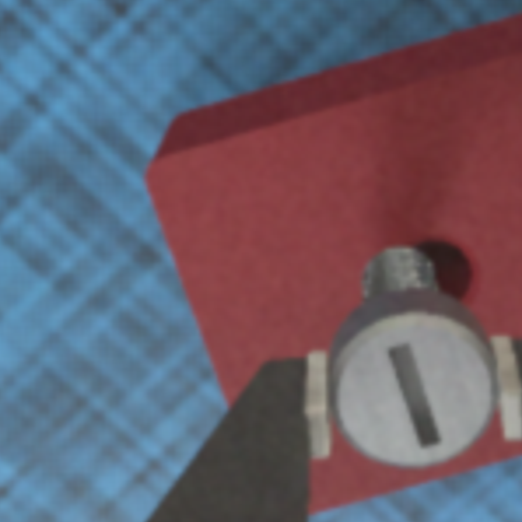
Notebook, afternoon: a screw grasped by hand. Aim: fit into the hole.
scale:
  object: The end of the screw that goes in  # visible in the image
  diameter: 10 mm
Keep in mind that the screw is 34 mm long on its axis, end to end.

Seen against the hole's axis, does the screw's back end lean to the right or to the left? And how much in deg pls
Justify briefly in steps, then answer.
Leading end at (398, 280)
30 mm back along its center line: (412, 381)
If it were straight, that would be at (405, 376)
The difference has a component of 7.1 px to the right
At about 8.88 px/mm, that's 7.1 / 8.88 = 0.8 mm
Its back end leans asin(0.8 / 30) = 2° that way, so its leading end points to the left
Answer: Right, 2°
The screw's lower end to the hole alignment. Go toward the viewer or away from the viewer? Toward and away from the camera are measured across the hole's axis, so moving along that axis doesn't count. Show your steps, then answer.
Leading end at (398, 280), hole at (435, 278)
Gap along the axis ≈ 6.7 mm
Pushed straight in, it lands at (396, 262)
Its miss has a component of 19.8 px toward the viewer
Scale that way ≈ 6.79 px/mm
Offset = 19.8 / 6.79 = 2.9 mm
Answer: Away
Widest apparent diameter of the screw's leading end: 72 px
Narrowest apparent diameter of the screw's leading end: 66 px
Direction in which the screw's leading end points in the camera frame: [-0.09, -0.33, 0.94]
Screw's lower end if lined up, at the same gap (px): (437, 296)
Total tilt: 2°
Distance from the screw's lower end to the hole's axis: 5.8 mm
